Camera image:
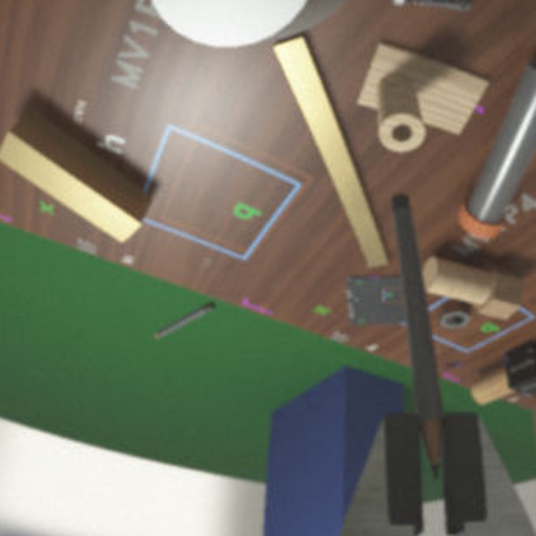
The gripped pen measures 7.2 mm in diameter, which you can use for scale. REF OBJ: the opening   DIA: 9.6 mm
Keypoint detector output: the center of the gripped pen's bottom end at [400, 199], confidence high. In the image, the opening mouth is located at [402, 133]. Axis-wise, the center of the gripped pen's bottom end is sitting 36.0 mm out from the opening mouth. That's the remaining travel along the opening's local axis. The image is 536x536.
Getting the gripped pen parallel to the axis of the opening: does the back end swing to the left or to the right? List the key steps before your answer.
Leading end at [400, 199]
50 mm back along its center line: [414, 294]
If it were straight, that would be at [408, 303]
The difference has a component of 7.1 px to the right
At about 3.19 px/mm, that's 7.1 / 3.19 = 2.2 mm
Its back end leans asin(2.2 / 50) = 3° that way, so its leading end points to the left
Final answer: Left
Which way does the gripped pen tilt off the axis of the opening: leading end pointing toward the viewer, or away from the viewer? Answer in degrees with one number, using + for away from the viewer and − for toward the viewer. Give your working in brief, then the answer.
If it were straight, the gripped pen would be seen about 41° from end-on
It's seen about 36° from end-on
Its back end leans 41 - 36 = 5° toward the viewer, so its leading end points away from the viewer
Final answer: 5
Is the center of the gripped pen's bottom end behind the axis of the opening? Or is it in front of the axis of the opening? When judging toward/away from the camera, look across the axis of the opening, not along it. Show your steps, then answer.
Leading end at [400, 199], opening at [402, 133]
Gap along the axis ≈ 36.0 mm
Pushed straight in, it lands at [395, 148]
Its miss has a component of 14.8 px away from the viewer
Scale that way ≈ 1.82 px/mm
Offset = 14.8 / 1.82 = 8.1 mm
Final answer: Behind
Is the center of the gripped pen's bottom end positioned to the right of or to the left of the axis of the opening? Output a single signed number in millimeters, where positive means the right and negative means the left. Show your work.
Leading end at [400, 199], opening at [402, 133]
Gap along the axis ≈ 36.0 mm
Pushed straight in, it lands at [395, 148]
Its miss has a component of 8.0 px to the left
Scale that way ≈ 2.26 px/mm
Offset = 8.0 / 2.26 = 3.5 mm
Final answer: -3.5
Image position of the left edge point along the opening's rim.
[391, 134]
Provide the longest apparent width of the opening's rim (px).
22 px
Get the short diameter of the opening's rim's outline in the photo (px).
18 px
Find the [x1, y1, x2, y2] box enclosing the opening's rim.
[391, 124, 412, 142]
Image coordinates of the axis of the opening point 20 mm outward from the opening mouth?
[405, 158]
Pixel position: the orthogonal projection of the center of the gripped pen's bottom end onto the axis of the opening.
[407, 182]
